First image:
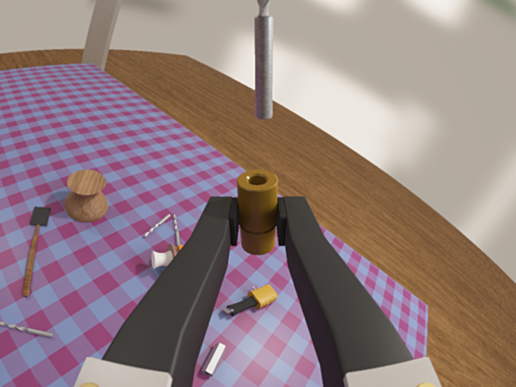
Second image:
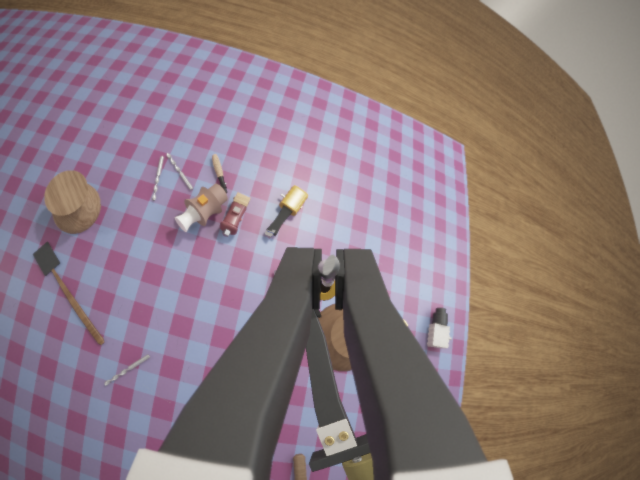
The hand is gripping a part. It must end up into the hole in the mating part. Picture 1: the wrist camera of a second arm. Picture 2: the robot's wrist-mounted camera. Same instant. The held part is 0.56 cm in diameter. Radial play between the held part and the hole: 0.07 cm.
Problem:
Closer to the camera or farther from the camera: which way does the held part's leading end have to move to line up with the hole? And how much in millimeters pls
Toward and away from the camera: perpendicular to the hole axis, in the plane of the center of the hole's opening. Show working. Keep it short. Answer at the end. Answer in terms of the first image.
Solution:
Leading end at (263, 117), hole at (257, 179)
Gap along the axis ≈ 23.3 mm
Pushed straight in, it lands at (263, 177)
Its miss has a component of 1.5 px farther from the camera
Scale that way ≈ 1.43 px/mm
Offset = 1.5 / 1.43 = 1.0 mm
=> Closer, 1.0 mm
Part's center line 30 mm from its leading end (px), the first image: (263, 25)
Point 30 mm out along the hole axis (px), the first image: (256, 98)
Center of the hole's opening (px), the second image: (324, 286)
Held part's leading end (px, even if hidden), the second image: (327, 280)
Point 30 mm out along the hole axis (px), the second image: (323, 284)
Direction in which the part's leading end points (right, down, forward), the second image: [0.02, 0.16, 0.99]
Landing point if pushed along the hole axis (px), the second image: (327, 283)
